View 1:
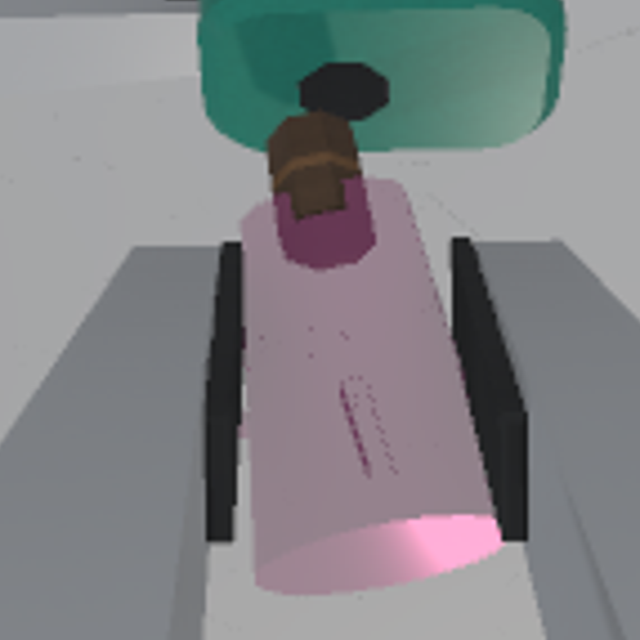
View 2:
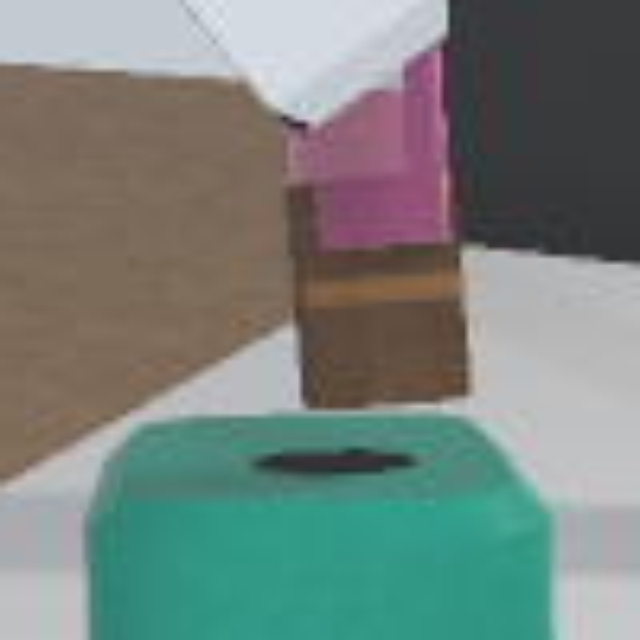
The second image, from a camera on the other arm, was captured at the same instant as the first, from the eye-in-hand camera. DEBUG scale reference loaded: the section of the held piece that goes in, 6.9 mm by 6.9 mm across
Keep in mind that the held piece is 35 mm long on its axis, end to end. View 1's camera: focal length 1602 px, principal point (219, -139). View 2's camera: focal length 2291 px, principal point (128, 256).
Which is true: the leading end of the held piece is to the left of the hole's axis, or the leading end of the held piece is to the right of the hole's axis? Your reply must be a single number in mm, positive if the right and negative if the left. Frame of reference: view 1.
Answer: -3
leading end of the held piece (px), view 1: (310, 141)

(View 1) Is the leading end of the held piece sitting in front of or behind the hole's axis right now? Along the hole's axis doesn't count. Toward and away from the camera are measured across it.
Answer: behind

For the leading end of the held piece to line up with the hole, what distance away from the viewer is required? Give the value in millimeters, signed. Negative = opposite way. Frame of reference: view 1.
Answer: -2
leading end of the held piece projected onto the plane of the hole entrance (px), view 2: (388, 470)

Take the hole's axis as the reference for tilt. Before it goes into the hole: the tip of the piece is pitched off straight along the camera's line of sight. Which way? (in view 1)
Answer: Away from the lens
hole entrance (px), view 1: (343, 92)
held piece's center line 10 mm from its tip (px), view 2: (367, 175)
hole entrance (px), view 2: (333, 462)

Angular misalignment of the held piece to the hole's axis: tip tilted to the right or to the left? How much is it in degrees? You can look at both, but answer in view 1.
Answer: left, 6°

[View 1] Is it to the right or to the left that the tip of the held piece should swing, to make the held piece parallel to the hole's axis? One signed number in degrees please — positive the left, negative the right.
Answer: -6
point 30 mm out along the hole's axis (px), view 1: (363, 444)
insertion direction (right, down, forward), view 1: [0.01, -0.66, 0.75]
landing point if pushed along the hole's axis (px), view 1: (309, 112)
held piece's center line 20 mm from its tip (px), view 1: (348, 356)
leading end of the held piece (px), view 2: (387, 403)

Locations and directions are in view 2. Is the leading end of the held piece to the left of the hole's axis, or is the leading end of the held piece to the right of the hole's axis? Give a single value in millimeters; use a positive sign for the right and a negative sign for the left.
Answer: 2

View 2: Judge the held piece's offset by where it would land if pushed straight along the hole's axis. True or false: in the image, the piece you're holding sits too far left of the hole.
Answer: False
